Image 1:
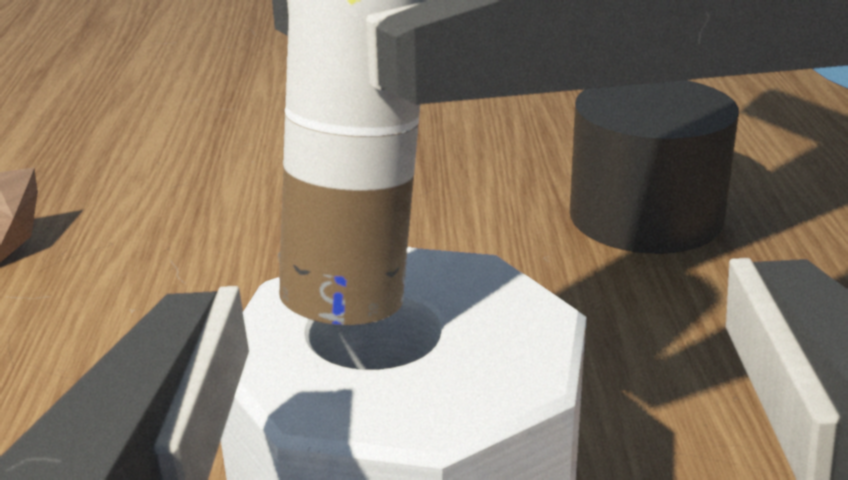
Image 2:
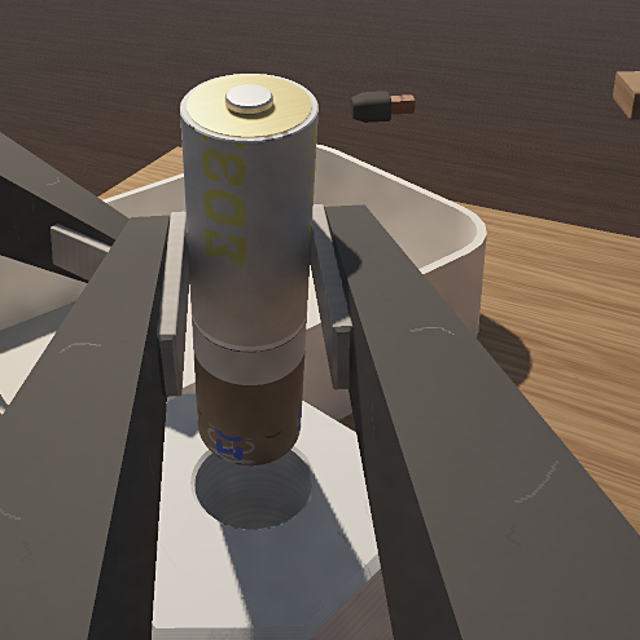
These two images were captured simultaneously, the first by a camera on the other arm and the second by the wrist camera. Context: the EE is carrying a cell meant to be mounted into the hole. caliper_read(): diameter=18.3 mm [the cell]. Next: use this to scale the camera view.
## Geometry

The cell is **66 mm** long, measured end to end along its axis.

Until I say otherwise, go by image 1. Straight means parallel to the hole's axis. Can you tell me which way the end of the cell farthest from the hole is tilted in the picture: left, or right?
Right
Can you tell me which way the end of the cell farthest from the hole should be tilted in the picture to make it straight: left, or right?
Left
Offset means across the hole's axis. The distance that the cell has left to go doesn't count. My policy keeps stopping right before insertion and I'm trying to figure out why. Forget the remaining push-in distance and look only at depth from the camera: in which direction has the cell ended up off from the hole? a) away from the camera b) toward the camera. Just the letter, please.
b
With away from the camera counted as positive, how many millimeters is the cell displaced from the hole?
-3 mm
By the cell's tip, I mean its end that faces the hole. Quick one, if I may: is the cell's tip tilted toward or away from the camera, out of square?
Toward
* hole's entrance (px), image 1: [375, 327]
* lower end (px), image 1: [341, 298]
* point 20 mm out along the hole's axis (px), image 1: [368, 212]
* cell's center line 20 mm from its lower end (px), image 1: [349, 169]
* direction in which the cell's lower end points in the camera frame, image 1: [-0.09, 0.92, 0.38]
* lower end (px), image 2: [249, 423]
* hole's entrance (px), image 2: [252, 479]
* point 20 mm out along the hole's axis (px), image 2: [247, 388]
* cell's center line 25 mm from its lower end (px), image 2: [249, 321]
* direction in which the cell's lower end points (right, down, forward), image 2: [0.03, 0.82, 0.57]
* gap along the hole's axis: 8 mm
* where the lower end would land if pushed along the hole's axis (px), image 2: [251, 455]
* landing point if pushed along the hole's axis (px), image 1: [344, 340]
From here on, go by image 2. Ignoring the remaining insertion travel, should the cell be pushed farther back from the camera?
No.
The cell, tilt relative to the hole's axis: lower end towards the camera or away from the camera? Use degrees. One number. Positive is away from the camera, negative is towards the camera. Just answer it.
9
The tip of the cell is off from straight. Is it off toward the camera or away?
away
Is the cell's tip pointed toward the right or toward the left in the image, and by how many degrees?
Toward the left, 2°
